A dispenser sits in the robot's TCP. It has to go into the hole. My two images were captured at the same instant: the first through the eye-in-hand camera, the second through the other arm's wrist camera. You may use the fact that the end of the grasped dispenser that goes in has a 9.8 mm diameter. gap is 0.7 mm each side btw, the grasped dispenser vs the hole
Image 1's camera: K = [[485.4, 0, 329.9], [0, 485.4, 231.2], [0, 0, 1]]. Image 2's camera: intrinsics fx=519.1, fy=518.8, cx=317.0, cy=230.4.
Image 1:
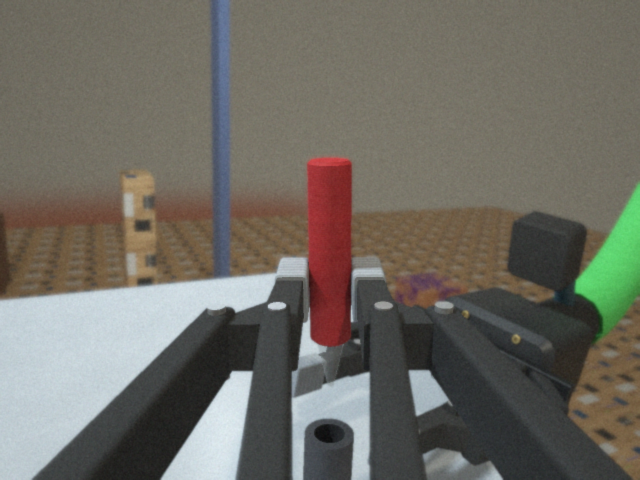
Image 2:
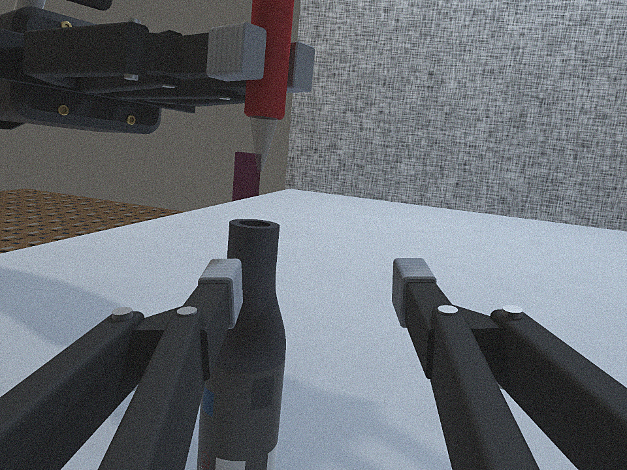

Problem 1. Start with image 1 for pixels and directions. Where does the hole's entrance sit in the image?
[329, 433]

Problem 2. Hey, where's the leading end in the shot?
[330, 385]

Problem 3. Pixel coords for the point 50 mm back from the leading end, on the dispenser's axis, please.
[330, 248]

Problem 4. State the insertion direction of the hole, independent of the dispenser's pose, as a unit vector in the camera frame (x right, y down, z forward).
[-0.04, 0.97, 0.22]

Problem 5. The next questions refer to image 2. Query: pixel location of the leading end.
[259, 170]

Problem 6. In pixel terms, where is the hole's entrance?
[254, 223]

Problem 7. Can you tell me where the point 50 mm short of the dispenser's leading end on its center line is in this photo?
[271, 21]

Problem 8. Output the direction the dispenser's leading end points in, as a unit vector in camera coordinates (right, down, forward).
[-0.09, 0.99, 0.12]

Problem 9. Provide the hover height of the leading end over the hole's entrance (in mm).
18.9 mm

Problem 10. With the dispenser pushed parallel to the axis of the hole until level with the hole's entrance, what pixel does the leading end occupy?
[255, 223]

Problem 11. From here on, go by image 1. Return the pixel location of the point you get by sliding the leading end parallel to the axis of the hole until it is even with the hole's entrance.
[328, 432]

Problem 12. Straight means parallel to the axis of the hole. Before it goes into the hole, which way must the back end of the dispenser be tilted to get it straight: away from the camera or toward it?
The back end must be tilted 3° away from the camera.

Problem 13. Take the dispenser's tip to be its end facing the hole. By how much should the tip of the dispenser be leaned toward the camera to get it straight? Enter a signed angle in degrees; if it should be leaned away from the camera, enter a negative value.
3°

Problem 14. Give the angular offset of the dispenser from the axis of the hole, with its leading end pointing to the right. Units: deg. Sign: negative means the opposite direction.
+3

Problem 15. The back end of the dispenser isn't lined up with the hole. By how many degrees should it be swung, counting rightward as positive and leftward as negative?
+3°

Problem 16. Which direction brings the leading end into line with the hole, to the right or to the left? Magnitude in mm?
Right, 0.3 mm
